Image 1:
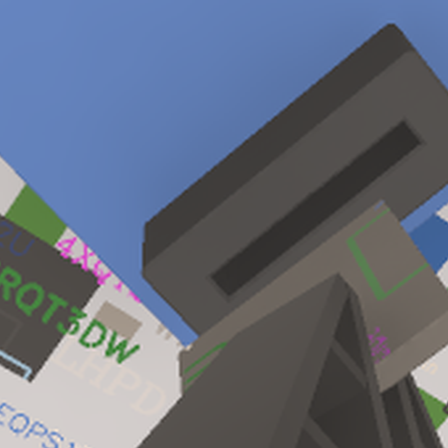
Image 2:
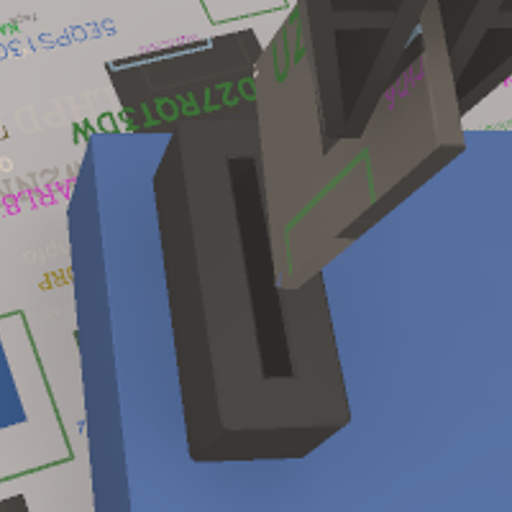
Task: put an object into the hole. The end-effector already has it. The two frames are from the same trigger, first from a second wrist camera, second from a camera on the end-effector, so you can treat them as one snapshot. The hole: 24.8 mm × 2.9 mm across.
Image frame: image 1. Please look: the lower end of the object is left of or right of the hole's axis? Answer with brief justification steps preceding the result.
Leading end at [285, 284], hole at [314, 212]
Gap along the axis ≈ 9.6 mm
Pushed straight in, it lands at [277, 248]
Its miss has a component of 45.0 px left
Scale that way ≈ 10.03 px/mm
Offset = 45.0 / 10.03 = 4.5 mm
Answer: left
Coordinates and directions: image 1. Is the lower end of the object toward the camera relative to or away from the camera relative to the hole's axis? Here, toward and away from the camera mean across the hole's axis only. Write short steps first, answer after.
Image 1: leading end at [285, 284], hole at [314, 212]
Image 2: leading end at [273, 173], hole at [260, 260]
Let g be the gap along the axis, d the offset away from image 1's camera, and s the offset to the right in image 1
s ≈ -4.5 mm
In image 1 it looks 5.7 mm out along the axis: 0.34 g + 0.94 d + 0.05 s = 5.7
In image 2 it looks 7.8 mm out along the axis: 0.49 g - 0.23 d - 0.84 s = 7.8
Solving: g = 9.5 mm, d = 2.9 mm
Answer: away
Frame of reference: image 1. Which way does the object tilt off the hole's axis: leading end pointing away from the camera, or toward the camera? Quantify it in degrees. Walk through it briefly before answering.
Leading end at [285, 284]
10 mm back along its center line: [297, 318]
If it were straight, that would be at [294, 327]
The difference has a component of 7.6 px toward the camera
At about 10.52 px/mm, that's 7.6 / 10.52 = 0.7 mm
Its rear end leans asin(0.7 / 10) = 4° that way, so its leading end points away from the camera
Answer: away, 4°
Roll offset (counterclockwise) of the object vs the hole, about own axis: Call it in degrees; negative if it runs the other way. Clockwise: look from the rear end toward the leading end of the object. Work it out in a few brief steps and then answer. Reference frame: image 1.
Across its leading end, its midline runs from [184, 360] to [388, 206]
Matched to the hole, that would run from [188, 364] to [384, 202]
So it's rolled about 3° clockwise
Answer: -3
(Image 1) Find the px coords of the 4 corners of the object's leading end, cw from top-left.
[177, 352], [381, 198], [394, 215], [191, 368]
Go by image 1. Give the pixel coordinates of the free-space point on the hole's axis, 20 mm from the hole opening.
[337, 287]
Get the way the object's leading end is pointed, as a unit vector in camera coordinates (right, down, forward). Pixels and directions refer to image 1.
[-0.12, -0.32, 0.94]
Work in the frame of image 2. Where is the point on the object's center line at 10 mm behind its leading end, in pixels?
[312, 129]
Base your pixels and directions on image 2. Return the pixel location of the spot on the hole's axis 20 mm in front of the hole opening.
[324, 172]
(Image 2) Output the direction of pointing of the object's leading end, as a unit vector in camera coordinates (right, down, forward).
[-0.14, 0.40, 0.91]
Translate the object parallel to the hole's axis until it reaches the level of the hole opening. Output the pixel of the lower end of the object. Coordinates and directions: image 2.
[246, 215]
